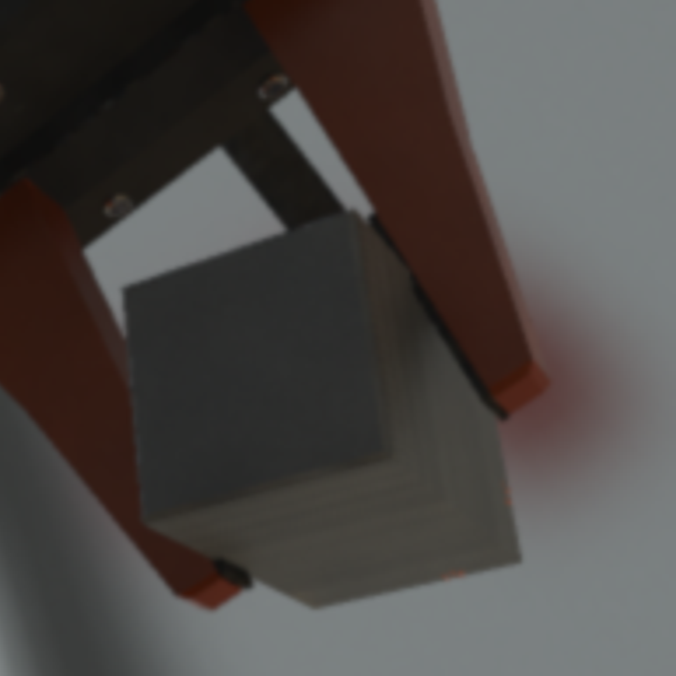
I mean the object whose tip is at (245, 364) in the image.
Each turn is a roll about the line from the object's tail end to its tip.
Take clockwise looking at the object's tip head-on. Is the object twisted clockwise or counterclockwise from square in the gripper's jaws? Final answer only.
clockwise
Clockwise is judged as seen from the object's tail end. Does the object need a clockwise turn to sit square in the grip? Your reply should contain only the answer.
yes
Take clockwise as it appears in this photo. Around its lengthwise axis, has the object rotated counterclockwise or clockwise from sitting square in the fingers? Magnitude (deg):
20.2° clockwise
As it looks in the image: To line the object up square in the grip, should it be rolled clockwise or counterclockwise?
counterclockwise
